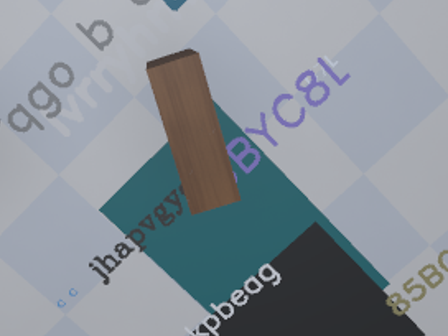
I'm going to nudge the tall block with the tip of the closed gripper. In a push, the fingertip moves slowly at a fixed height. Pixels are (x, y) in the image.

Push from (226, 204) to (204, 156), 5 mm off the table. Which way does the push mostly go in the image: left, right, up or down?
up

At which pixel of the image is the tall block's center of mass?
(190, 125)

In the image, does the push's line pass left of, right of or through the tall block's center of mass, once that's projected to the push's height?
Through it

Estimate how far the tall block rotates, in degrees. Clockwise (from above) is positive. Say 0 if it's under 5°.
0
